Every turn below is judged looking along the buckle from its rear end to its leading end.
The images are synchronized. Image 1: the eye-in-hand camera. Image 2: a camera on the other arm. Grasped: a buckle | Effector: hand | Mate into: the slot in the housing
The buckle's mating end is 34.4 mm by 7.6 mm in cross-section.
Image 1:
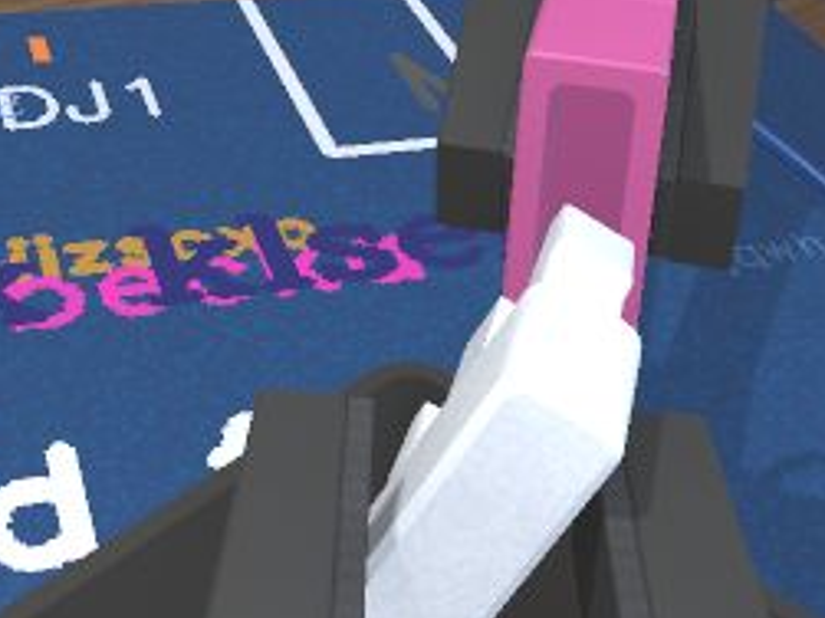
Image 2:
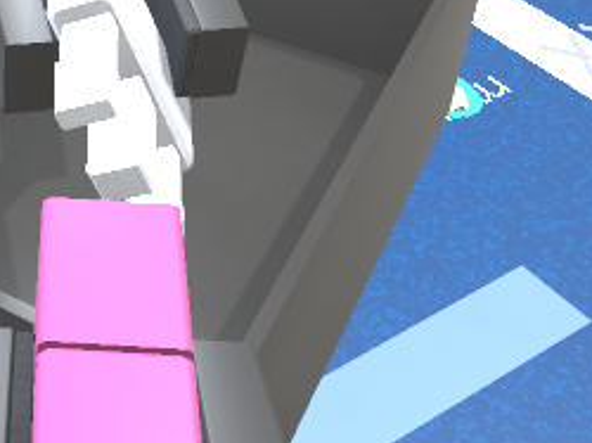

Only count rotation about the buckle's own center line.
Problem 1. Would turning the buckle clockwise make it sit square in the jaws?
No

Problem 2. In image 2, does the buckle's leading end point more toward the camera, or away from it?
Toward
